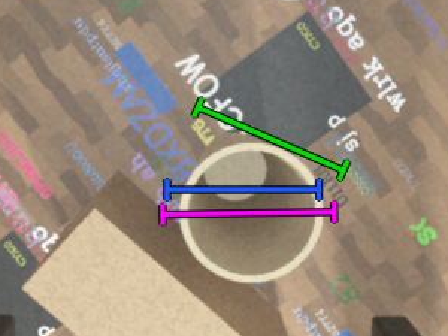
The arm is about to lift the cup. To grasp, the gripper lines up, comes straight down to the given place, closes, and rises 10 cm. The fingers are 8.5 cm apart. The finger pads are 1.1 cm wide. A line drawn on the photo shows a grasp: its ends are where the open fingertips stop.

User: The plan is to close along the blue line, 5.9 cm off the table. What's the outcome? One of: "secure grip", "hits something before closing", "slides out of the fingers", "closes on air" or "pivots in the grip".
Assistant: secure grip
